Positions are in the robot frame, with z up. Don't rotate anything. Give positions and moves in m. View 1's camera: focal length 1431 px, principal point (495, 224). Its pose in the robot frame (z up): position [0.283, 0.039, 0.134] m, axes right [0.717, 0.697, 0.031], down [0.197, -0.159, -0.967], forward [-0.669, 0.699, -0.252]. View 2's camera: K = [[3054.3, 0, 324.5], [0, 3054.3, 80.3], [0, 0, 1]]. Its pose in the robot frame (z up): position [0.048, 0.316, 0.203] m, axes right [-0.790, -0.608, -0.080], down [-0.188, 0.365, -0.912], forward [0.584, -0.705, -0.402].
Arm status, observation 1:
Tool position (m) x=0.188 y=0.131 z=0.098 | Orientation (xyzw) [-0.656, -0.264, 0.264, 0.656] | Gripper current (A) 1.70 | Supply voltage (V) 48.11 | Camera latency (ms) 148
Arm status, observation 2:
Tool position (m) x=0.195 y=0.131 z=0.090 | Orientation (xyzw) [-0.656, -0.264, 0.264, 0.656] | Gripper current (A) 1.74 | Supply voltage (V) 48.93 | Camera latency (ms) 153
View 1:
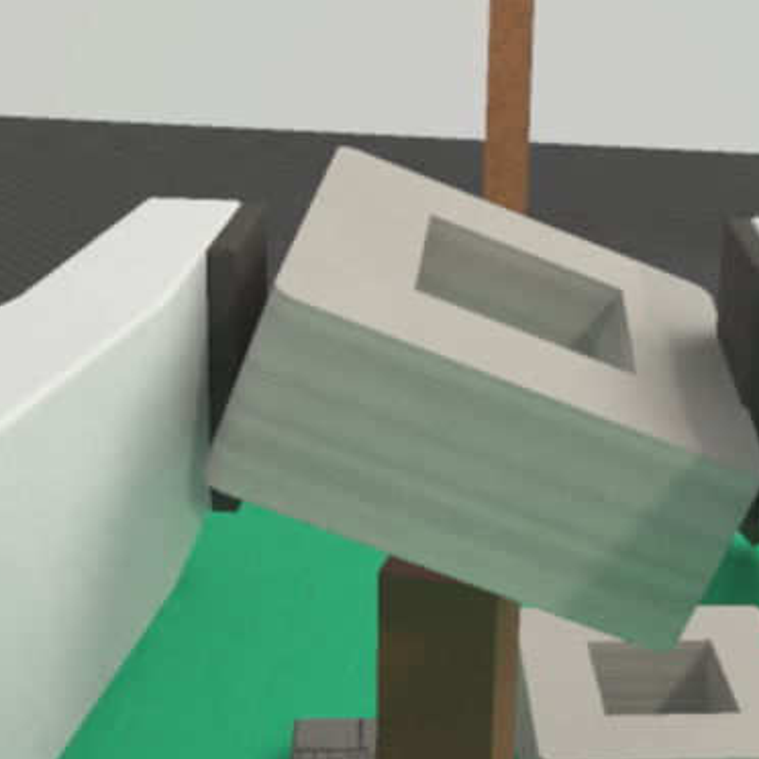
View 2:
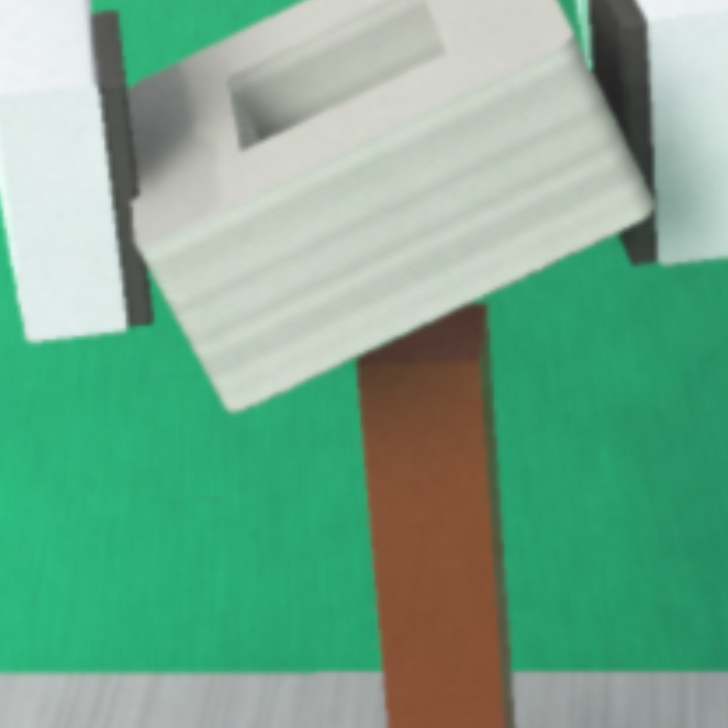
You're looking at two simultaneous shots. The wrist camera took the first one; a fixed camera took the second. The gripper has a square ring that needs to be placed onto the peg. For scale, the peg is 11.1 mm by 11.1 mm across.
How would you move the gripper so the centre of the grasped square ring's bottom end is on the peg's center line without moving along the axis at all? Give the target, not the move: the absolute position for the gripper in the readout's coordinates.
x=0.194 y=0.132 z=0.090
